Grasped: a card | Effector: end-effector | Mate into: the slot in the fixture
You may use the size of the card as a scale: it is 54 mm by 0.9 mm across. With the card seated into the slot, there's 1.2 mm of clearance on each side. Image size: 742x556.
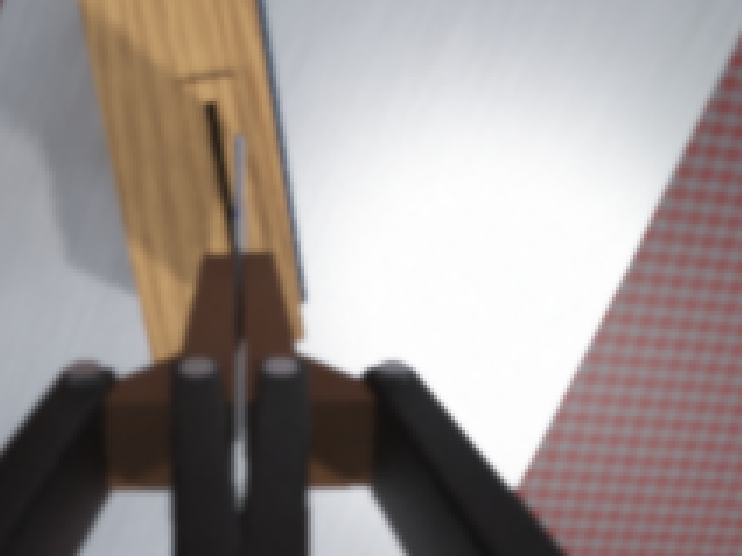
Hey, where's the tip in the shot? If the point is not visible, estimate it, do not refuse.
[244, 241]
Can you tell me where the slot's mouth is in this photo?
[227, 203]
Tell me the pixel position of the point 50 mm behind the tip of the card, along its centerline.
[241, 264]
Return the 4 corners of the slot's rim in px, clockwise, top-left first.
[204, 102], [216, 101], [249, 298], [237, 299]
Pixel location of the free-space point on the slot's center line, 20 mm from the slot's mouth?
[226, 223]
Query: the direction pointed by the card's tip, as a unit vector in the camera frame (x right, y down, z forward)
[0.02, -0.09, 1.00]
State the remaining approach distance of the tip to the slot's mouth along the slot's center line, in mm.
Unclear when looking along the axis: about 0 to 22 mm. A look from the side would help.
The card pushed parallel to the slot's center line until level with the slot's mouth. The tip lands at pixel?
[244, 230]
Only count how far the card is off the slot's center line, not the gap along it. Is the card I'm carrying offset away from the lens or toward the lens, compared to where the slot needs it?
It's offset away from the lens.
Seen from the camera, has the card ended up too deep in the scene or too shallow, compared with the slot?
Too deep
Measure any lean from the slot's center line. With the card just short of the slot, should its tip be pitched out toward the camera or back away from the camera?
Out toward the camera
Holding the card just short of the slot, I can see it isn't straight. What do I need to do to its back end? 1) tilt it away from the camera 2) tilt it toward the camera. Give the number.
1
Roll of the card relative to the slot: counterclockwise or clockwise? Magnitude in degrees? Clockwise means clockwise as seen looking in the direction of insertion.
clockwise, 8.6°
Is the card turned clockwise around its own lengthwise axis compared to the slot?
yes
